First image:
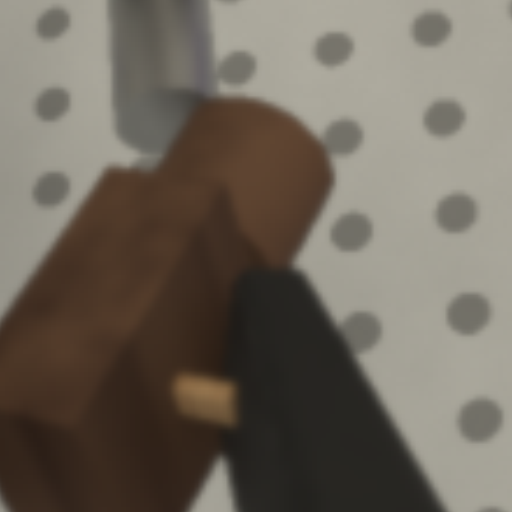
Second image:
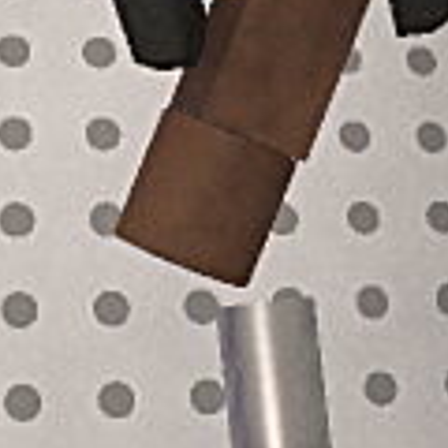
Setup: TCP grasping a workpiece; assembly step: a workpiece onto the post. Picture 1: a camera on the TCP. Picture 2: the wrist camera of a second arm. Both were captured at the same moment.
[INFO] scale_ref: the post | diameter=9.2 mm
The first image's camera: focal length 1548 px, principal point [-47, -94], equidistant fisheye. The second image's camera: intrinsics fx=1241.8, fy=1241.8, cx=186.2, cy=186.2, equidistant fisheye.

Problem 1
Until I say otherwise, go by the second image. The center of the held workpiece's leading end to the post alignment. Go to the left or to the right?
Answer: Right
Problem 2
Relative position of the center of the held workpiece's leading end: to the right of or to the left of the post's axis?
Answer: Left
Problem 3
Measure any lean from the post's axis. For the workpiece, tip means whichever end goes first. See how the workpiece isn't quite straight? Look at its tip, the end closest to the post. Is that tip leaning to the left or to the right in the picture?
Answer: Left
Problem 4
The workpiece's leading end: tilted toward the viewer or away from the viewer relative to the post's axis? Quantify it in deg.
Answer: Away, 7 deg
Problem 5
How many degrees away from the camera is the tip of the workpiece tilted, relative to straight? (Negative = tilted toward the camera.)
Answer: 7°
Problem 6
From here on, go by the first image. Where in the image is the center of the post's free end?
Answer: [168, 122]
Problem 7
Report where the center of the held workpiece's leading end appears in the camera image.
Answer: [260, 155]
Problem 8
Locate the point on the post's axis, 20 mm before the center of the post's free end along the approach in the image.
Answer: [183, 327]
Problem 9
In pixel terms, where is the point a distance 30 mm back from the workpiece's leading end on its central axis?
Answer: [88, 436]
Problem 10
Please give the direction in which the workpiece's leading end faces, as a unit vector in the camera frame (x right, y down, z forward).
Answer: [0.52, -0.56, 0.65]
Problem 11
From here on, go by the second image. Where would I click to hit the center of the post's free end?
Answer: [264, 302]
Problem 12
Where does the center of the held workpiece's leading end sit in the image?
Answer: [180, 261]
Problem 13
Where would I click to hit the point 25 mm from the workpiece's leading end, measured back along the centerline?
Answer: [281, 9]
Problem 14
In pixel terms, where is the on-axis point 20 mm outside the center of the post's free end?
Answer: [239, 90]
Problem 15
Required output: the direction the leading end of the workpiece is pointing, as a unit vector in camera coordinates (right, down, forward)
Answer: [-0.38, 0.93, 0.01]
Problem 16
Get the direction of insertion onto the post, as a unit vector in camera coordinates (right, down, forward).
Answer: [0.11, 0.99, -0.12]
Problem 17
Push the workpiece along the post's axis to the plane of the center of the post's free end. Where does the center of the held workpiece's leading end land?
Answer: [185, 311]
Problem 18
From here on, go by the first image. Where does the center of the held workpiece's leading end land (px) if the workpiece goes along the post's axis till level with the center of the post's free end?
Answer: [254, 111]
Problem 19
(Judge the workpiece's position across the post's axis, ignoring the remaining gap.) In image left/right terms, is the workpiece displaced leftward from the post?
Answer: No
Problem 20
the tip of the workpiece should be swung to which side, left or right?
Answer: left
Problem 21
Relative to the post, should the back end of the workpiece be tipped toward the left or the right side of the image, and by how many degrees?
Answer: Toward the right side, 28 degrees
